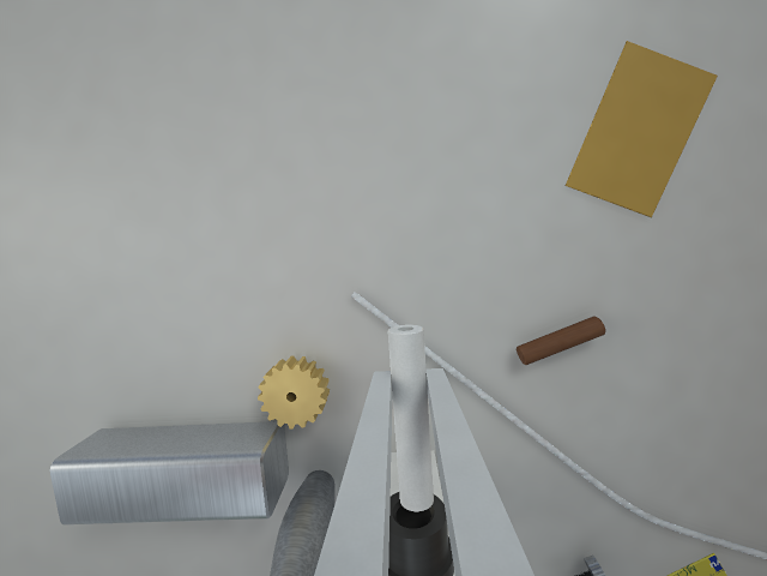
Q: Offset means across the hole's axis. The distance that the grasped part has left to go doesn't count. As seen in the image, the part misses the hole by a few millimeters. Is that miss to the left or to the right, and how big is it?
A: To the right, 2 mm
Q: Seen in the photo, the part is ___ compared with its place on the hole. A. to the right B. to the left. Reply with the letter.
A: A
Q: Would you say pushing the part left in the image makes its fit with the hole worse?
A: No
